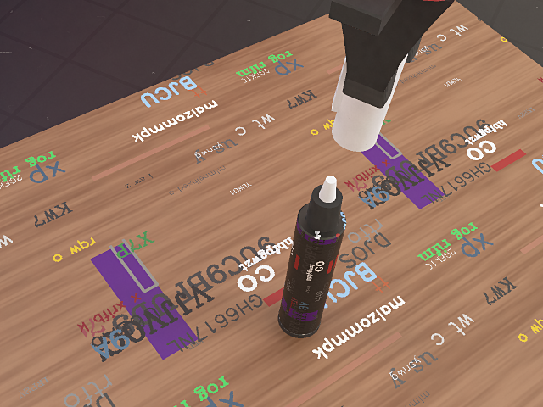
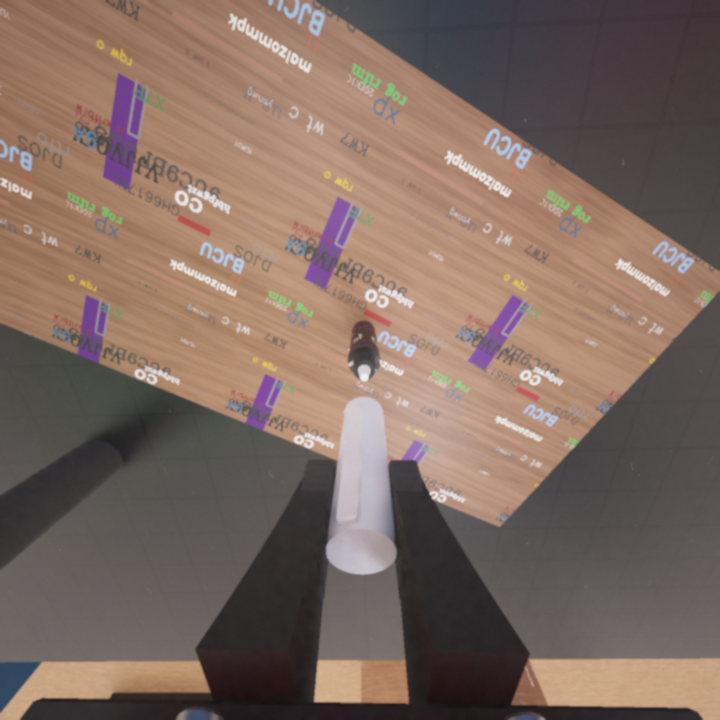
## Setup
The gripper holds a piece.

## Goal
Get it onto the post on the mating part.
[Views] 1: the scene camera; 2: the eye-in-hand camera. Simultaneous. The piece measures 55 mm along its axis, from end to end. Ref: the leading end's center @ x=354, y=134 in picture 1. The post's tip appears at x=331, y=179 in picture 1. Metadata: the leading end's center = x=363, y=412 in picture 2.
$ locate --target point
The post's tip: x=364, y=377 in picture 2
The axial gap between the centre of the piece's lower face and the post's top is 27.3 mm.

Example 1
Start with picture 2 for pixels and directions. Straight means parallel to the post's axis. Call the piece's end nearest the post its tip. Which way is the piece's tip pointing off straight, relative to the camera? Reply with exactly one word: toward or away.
toward

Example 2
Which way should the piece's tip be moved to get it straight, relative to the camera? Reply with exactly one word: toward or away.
away

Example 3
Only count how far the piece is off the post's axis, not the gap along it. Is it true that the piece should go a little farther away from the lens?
No
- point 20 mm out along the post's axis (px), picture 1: x=339, y=143
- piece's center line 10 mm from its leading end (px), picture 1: x=360, y=115
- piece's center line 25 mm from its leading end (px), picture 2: x=362, y=455
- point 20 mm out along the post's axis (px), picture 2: x=364, y=395
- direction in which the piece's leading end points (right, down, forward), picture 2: [0.02, -0.39, 0.92]
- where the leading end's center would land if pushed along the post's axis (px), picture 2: x=363, y=385
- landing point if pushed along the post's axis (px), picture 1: x=341, y=185

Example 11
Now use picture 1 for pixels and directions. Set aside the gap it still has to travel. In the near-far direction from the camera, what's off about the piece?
It's too near the camera.

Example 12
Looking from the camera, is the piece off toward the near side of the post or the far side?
Near side
